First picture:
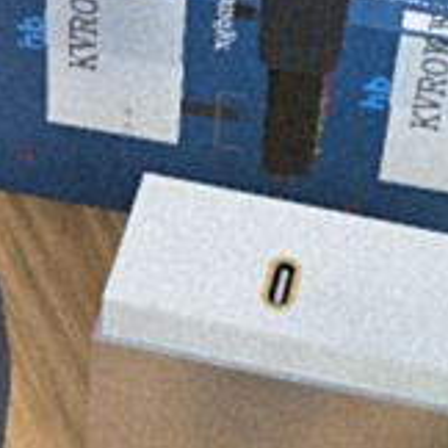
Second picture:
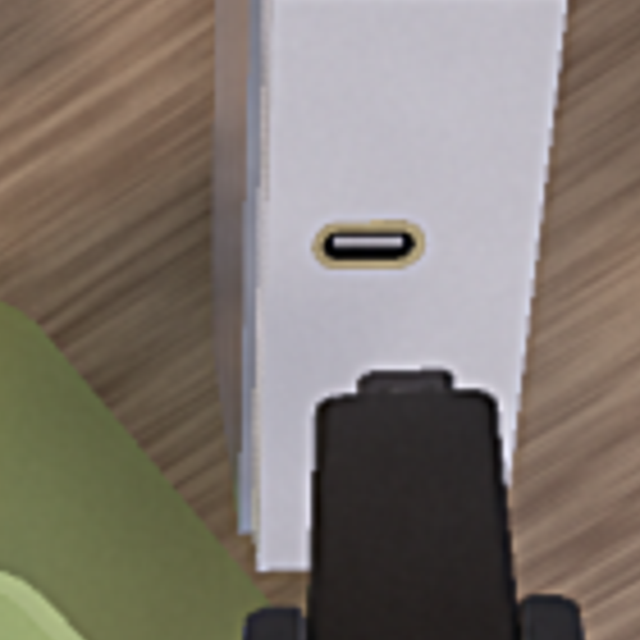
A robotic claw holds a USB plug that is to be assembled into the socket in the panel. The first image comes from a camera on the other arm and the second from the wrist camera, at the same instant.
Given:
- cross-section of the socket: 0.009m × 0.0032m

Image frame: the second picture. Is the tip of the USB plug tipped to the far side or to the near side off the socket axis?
far side

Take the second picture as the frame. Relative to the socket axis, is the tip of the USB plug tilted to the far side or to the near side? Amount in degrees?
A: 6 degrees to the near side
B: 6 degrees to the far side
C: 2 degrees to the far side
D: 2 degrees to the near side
C

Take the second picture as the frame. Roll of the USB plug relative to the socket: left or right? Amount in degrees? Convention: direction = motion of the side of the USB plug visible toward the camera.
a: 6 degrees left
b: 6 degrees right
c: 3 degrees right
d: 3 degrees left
a

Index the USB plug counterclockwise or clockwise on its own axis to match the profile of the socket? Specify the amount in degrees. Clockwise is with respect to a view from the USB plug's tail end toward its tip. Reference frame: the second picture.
clockwise, 6 degrees

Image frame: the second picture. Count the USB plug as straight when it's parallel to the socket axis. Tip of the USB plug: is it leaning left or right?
Right.

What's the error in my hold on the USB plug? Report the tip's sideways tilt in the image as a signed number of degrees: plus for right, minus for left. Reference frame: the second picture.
8°

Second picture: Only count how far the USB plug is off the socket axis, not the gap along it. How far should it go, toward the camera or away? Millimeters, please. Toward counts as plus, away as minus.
-1.5 mm

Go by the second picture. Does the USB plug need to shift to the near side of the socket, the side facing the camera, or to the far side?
far
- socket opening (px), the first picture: [281, 283]
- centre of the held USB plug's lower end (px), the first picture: [287, 163]
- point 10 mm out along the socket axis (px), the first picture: [287, 239]
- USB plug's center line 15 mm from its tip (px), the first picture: [294, 98]
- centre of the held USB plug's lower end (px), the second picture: [406, 380]
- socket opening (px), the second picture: [369, 245]
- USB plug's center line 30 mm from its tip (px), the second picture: [412, 603]
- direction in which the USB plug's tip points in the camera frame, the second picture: [0.00, -0.61, 0.79]
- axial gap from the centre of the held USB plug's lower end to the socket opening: 26.2 mm
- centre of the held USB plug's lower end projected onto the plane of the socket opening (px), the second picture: [363, 232]
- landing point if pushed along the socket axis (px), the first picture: [271, 284]

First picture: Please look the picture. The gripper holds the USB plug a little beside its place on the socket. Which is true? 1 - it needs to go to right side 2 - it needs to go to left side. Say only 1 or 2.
1

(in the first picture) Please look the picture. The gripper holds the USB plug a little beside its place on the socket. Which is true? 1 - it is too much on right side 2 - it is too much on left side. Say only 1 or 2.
2
